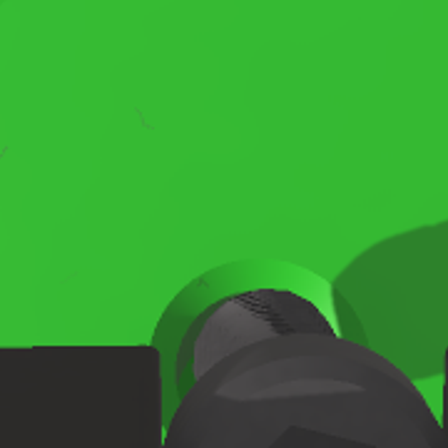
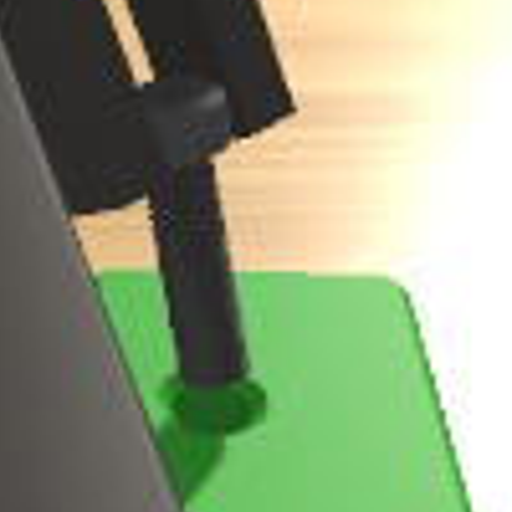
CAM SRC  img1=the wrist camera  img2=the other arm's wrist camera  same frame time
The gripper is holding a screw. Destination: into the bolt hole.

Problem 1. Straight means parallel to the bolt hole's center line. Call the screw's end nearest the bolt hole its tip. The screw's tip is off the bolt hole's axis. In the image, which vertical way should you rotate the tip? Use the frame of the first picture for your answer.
Down

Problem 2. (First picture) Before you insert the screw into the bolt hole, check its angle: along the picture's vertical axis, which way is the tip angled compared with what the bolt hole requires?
Up

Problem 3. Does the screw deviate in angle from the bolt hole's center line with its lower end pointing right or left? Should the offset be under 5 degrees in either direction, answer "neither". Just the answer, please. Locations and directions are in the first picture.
neither

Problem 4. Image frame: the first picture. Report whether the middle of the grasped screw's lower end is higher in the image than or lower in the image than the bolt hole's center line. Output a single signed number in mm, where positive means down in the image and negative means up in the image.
-0.1
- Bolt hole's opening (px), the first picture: [259, 369]
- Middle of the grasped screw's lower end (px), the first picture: [266, 359]
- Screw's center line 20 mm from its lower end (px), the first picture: [292, 440]
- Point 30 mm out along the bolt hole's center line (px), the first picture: [282, 291]
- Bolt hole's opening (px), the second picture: [213, 399]
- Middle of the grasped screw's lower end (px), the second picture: [215, 373]
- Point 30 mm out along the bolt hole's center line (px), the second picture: [237, 170]
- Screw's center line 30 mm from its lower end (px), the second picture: [168, 120]
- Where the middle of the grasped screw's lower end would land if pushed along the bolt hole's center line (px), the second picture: [212, 401]
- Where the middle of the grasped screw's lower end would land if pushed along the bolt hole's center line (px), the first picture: [264, 367]
